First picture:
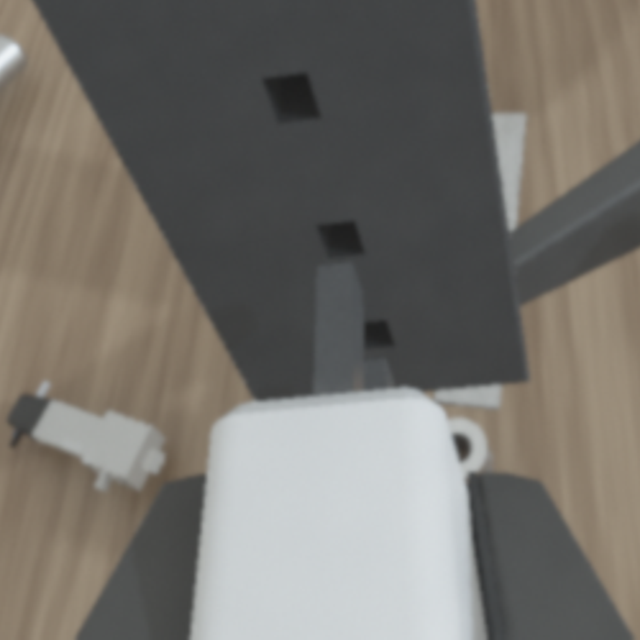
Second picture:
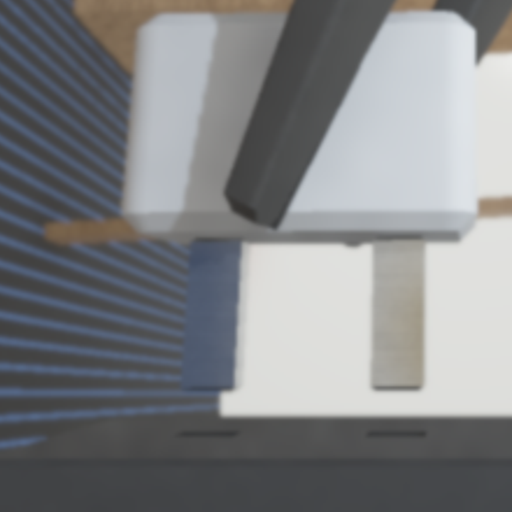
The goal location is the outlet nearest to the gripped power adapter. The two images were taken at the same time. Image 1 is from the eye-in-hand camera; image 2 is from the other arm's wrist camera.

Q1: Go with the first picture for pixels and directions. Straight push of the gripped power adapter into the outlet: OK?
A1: Yes. It's lined up and straight, so push it straight in.
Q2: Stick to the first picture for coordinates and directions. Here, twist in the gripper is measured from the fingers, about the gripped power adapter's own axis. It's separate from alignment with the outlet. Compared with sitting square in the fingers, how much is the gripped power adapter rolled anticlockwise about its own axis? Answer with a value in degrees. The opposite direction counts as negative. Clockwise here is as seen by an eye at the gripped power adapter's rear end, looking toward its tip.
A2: +11.1
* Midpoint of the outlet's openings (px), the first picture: [358, 290]
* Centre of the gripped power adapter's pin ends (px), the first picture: [358, 324]
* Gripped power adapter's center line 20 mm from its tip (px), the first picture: [359, 494]
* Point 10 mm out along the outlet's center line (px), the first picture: [359, 365]
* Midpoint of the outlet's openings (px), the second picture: [302, 433]
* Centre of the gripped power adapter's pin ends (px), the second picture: [305, 390]
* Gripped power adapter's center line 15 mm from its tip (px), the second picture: [309, 261]
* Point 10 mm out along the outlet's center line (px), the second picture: [306, 344]
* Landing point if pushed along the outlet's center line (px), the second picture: [303, 433]
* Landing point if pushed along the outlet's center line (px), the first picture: [358, 289]
